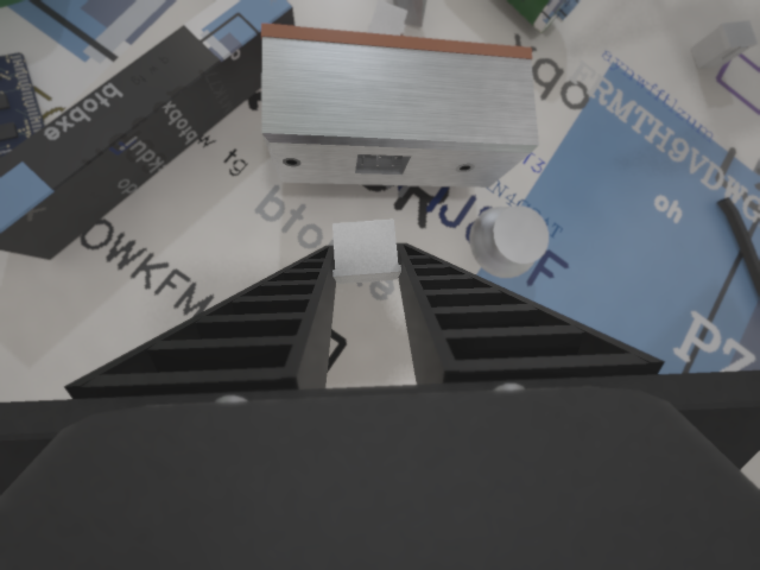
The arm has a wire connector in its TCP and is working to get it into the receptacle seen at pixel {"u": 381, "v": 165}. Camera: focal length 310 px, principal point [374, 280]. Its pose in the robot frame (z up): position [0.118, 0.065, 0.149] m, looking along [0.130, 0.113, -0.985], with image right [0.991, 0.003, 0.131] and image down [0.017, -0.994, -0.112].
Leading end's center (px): [363, 228]
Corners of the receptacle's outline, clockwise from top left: [357, 154], [411, 156], [402, 174], [354, 173]
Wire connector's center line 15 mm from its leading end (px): [367, 273]
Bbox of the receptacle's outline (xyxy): [354, 154, 411, 174]
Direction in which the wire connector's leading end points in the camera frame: [-0.08, -0.98, 0.16]
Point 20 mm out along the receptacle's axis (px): [383, 216]
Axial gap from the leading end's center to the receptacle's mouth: 28.0 mm
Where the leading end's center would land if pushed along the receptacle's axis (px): [361, 148]
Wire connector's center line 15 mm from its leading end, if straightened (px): [364, 273]
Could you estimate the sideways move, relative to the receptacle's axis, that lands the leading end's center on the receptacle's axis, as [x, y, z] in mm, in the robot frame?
[8.8, 0.3, -11.5]
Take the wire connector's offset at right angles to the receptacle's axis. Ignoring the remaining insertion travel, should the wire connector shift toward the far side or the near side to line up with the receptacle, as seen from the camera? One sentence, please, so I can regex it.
It should shift toward the far side.
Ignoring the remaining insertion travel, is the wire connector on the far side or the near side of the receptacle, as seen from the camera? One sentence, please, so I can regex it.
It is on the near side.
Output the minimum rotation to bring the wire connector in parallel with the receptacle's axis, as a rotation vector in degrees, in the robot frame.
[3, 0, -2]
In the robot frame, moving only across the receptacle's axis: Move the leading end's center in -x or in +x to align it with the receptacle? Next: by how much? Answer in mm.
+x, 8.8 mm
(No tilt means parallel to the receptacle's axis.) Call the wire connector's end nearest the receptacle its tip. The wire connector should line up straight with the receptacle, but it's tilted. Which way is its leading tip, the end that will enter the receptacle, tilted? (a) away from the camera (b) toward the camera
a
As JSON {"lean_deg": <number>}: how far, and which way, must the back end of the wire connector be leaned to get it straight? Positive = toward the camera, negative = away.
{"lean_deg": -2.9}
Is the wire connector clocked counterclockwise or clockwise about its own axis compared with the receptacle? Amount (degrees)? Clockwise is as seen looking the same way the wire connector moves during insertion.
Counterclockwise, 6.5 degrees
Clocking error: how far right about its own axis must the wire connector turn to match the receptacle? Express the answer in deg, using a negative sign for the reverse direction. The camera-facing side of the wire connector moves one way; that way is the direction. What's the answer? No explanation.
6.5
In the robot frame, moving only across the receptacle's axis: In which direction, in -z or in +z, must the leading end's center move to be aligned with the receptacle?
-z
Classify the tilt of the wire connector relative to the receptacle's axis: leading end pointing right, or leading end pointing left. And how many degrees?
Left, 2.8 degrees
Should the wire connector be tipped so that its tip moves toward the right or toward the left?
Its tip should move toward the right.
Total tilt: 4.0 degrees
